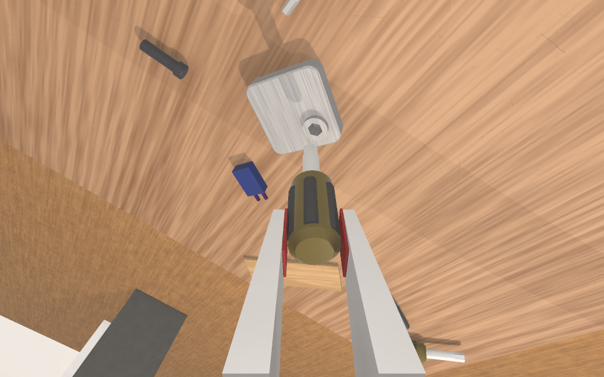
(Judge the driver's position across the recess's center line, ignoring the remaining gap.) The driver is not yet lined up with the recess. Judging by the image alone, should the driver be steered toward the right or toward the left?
Toward the left

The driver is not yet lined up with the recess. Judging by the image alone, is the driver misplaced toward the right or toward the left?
Toward the right

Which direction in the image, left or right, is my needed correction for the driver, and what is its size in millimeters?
Left, 1.9 mm

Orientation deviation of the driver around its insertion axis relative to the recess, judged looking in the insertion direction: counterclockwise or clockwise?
clockwise

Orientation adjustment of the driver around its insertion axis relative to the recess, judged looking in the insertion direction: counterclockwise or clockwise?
counterclockwise

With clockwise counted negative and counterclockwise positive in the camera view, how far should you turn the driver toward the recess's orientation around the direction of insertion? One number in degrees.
+22°

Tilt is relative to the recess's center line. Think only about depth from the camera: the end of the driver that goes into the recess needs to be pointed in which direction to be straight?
Toward the camera

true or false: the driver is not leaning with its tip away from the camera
false

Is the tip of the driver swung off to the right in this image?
No.

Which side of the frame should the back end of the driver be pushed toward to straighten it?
Left

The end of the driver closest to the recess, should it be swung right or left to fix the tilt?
It should be swung right.

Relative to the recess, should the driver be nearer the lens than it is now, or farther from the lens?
Nearer

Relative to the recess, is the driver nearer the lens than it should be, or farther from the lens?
Farther
